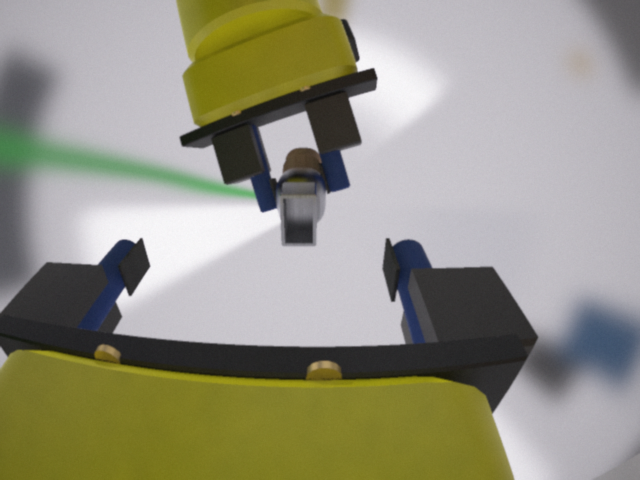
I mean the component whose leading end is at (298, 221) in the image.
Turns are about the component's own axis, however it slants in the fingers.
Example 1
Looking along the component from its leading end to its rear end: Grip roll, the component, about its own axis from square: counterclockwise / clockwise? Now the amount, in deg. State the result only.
19° clockwise
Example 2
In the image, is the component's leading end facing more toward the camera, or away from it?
toward
